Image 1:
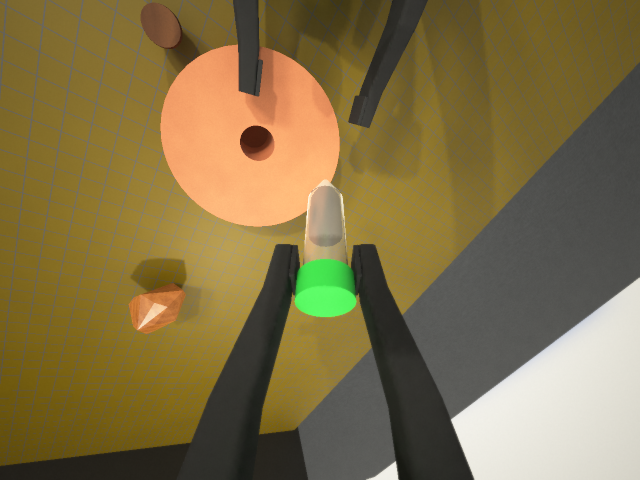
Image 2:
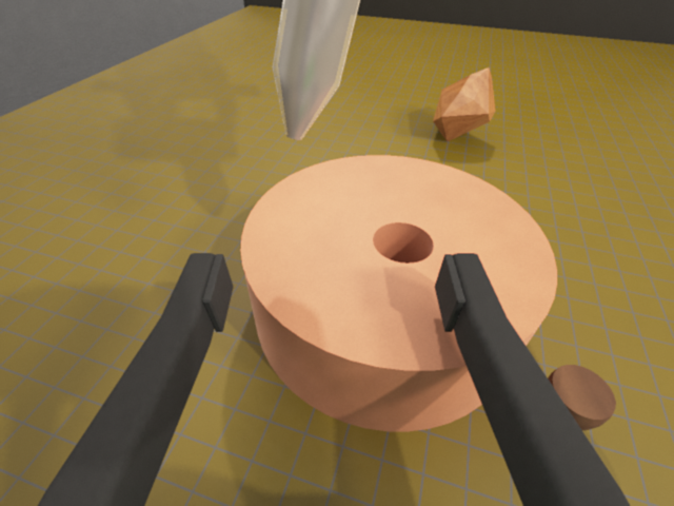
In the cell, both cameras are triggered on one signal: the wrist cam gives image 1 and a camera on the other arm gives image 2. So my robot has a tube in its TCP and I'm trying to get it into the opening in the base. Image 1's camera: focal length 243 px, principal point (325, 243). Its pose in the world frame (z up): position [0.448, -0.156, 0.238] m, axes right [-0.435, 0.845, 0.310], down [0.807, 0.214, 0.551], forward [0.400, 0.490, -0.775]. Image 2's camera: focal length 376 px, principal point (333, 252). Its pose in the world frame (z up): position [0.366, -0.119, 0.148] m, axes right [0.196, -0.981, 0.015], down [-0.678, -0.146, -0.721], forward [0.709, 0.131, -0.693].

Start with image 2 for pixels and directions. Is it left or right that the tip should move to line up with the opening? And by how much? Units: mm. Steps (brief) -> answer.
Tip at (293, 137), opening at (403, 241)
Gap along the axis ≈ 40.5 mm
Pushed straight in, it lands at (299, 227)
Its miss has a component of 104.2 px left
Scale that way ≈ 2.43 px/mm
Offset = 104.2 / 2.43 = 42.9 mm
=> right, 42.9 mm
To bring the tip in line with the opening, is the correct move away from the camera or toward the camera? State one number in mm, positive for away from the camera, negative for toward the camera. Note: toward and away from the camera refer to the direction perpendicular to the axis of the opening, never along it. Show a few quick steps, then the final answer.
Image 2: tip at (293, 137), opening at (403, 241)
Image 1: tip at (325, 183), opening at (257, 143)
Let g be the gap along the axis, d the offset away from image 2's camera, and s the offset to the right in image 2
s ≈ -42.8 mm
In image 2 it looks 28.4 mm out along the axis: 0.75 g + 0.65 d + 0.12 s = 28.4
In image 1 it looks 36.4 mm out along the axis: 0.23 g + 0.81 d - 0.54 s = 36.4
Solving: g = 40.5 mm, d = 4.9 mm
=> -4.9
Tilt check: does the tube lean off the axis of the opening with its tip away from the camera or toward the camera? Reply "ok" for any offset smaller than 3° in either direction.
toward
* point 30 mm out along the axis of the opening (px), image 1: (262, 155)
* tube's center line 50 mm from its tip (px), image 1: (325, 234)
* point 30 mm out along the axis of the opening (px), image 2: (415, 178)
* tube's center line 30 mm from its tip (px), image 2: (313, 40)
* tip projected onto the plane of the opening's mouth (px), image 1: (310, 165)
